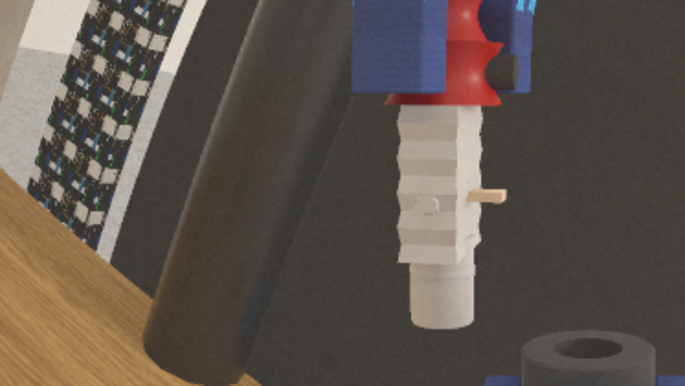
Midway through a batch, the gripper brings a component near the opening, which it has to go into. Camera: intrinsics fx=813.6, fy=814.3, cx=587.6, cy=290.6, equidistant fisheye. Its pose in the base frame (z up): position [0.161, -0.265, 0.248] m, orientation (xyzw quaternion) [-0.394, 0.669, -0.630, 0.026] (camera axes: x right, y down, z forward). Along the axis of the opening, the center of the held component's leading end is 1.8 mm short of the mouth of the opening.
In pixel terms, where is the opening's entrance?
(588, 348)

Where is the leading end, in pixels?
(442, 320)

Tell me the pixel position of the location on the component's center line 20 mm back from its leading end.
(441, 220)

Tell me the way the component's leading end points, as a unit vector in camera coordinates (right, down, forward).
[-0.04, 0.97, 0.24]

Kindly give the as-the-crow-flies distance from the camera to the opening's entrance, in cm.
14.9 cm

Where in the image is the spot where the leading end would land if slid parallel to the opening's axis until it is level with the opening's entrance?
(442, 329)

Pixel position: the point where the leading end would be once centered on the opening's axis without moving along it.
(588, 338)

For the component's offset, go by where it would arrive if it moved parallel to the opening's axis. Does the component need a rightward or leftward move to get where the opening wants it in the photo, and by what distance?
Rightward, 28 mm

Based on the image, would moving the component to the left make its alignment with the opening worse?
Yes

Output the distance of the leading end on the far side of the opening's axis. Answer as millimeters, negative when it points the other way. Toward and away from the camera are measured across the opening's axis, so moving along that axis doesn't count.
+15

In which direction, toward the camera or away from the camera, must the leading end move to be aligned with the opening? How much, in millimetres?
15 mm toward

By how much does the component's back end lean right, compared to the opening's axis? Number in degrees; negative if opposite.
+2

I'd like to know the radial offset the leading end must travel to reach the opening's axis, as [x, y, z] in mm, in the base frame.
[-27.7, -6.6, 13.4]

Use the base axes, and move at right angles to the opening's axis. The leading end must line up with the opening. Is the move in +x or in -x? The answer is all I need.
-x

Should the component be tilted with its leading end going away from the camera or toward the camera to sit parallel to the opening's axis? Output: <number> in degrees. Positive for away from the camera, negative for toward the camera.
-1

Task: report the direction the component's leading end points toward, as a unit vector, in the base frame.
[-0.32, -0.28, -0.90]
